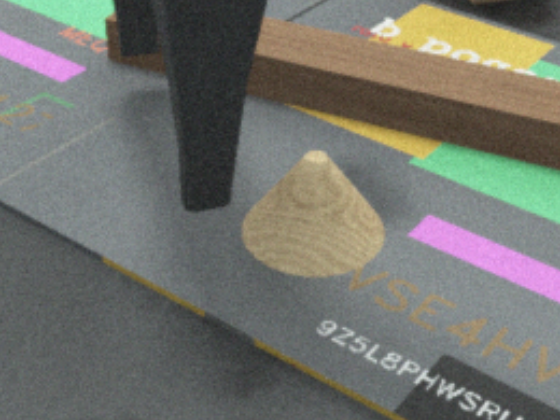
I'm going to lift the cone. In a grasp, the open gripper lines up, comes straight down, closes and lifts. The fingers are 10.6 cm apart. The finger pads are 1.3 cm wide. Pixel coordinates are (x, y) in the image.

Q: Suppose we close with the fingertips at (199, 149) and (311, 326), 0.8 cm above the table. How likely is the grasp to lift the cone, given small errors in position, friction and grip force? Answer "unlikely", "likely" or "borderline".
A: unlikely
